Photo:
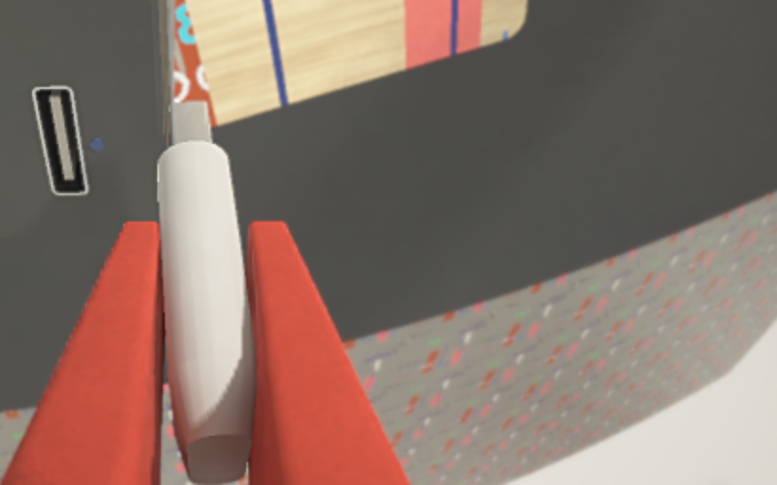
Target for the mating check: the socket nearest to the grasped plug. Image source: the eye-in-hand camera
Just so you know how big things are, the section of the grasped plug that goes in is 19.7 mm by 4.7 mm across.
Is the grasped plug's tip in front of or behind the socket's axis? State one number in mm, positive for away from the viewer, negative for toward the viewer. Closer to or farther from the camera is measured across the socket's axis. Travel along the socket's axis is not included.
-7
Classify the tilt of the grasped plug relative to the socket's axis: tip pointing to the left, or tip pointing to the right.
Left
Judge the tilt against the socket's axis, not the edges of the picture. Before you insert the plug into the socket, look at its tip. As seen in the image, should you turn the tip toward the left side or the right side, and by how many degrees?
The right side, 4 degrees
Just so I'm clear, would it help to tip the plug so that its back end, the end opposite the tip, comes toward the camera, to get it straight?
Yes
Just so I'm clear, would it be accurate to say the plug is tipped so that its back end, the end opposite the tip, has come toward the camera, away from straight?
No
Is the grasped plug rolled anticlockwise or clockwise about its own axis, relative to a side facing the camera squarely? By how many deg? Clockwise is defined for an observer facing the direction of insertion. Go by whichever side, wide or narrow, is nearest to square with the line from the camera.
3° clockwise
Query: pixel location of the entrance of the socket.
[61, 144]
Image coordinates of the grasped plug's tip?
[188, 156]
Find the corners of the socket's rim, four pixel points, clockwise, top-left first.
[34, 89], [69, 88], [86, 192], [55, 192]
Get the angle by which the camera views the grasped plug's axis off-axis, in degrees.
46
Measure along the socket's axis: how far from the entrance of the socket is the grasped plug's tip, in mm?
7 mm
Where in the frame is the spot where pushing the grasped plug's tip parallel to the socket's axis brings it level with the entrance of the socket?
[188, 121]
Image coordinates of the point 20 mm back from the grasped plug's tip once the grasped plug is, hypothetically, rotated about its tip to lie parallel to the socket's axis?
[191, 278]
